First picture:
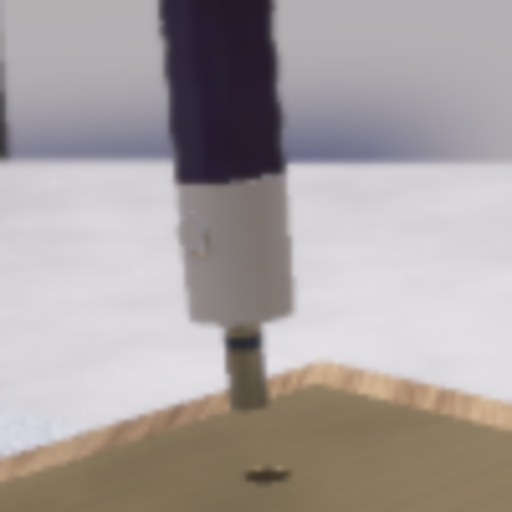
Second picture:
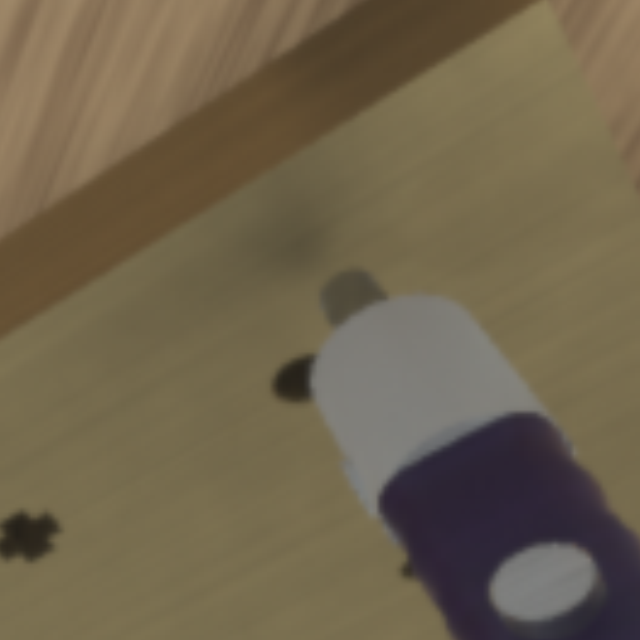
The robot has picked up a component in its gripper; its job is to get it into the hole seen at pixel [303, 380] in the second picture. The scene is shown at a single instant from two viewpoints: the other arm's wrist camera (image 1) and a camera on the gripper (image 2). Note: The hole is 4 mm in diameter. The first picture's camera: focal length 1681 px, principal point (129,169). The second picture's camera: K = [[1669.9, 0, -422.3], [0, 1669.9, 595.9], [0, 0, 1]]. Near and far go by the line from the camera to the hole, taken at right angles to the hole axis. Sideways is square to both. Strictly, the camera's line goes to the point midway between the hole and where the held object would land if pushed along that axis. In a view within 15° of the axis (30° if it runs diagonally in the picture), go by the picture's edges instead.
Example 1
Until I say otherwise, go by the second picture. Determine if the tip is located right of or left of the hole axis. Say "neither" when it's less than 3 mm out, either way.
right
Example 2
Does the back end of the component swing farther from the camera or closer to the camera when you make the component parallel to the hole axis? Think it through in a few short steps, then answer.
Tip at (347,293)
30 mm back along its center line: (538,581)
If it were straight, that would be at (541,593)
The difference has a component of 12.1 px closer to the camera
At about 12.7 px/mm, that's 12.1 / 12.7 = 1.0 mm
Its back end leans asin(1.0 / 30) = 2° that way, so its tip points farther from the camera
Final answer: farther
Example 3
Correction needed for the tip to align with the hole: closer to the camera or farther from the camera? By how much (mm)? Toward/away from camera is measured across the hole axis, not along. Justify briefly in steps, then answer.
The second picture: tip at (347,293), hole at (303,380)
The first picture: tip at (249,406), hole at (266,474)
Let g be the gap along the axis, d the offset away from the second picture's camera, and s the offset to the right in the second picture
s ≈ 5.2 mm
In the second picture it looks -3.8 mm out along the axis: 0.65 g + 0.76 d - 0.02 s = -3.8
In the first picture it looks 6.4 mm out along the axis: 0.95 g - 0.25 d + 0.21 s = 6.4
Solving: g = 3.5 mm, d = -7.9 mm
Final answer: farther, 7.9 mm
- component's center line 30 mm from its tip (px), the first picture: (223,88)
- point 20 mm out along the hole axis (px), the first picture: (253,253)
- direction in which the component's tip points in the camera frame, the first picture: [0.09, 0.99, 0.12]
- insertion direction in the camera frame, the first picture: [0.07, 0.99, 0.15]
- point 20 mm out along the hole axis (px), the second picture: (406,561)
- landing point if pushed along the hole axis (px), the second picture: (329,265)
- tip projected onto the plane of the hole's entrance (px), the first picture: (251,442)
